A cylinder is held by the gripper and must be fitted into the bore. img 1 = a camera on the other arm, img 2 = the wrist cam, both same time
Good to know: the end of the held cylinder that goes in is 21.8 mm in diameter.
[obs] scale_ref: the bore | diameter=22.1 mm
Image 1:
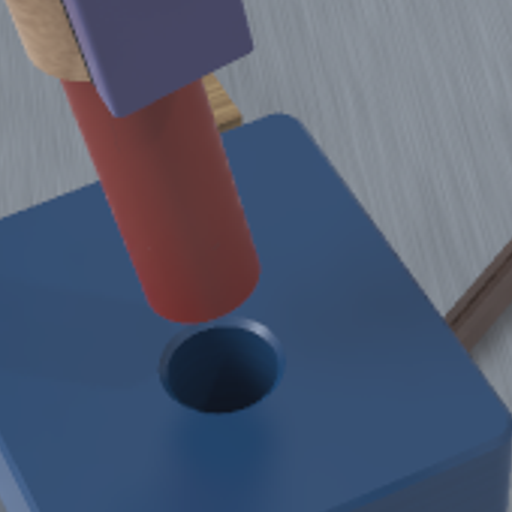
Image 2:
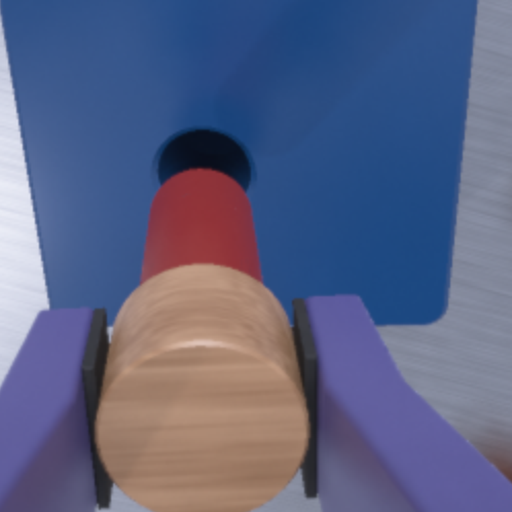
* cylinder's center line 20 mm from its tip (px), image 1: x=174, y=198
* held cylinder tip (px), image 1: x=202, y=278
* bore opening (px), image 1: x=221, y=364
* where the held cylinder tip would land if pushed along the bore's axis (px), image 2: x=208, y=171
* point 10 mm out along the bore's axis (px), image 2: x=200, y=194
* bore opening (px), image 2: x=203, y=175
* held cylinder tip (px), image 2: x=201, y=218

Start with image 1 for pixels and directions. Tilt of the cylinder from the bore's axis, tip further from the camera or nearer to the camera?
nearer

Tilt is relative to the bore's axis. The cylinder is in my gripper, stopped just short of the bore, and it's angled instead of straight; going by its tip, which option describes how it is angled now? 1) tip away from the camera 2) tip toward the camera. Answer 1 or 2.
2
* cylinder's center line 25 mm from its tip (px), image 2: x=201, y=264
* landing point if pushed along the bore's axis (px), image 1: x=214, y=362
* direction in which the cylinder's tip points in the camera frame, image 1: [0.23, 0.52, 0.82]

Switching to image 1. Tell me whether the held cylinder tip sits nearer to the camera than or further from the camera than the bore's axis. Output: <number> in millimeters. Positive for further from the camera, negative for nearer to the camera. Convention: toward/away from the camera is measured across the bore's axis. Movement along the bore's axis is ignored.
0.8

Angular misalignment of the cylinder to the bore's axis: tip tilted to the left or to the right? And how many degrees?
right, 8.6°

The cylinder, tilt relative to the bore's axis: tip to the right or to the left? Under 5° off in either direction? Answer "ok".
right
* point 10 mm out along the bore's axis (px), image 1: x=217, y=329

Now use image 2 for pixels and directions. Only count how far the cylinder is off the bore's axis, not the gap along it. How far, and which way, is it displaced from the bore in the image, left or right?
1.0 mm right

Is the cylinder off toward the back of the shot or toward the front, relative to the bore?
Toward the front

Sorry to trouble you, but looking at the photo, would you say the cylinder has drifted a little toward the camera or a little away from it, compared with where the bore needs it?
toward
